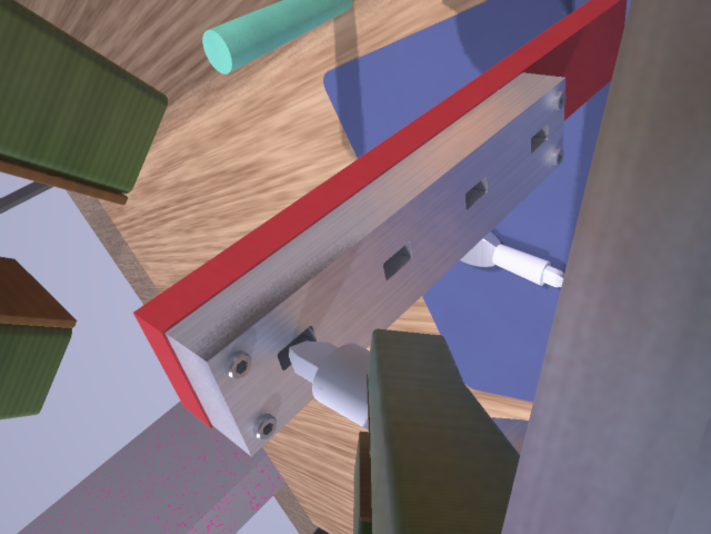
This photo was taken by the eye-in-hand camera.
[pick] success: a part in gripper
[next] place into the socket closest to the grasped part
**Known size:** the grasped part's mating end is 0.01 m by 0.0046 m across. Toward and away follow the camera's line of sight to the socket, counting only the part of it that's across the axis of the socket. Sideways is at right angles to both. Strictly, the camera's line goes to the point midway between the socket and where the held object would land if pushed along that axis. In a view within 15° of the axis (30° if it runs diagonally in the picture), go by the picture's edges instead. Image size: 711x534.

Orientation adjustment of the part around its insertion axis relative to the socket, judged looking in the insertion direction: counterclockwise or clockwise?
counterclockwise
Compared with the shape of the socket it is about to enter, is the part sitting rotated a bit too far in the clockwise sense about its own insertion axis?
Yes
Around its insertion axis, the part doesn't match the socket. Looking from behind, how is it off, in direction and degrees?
Clockwise by 24.2°
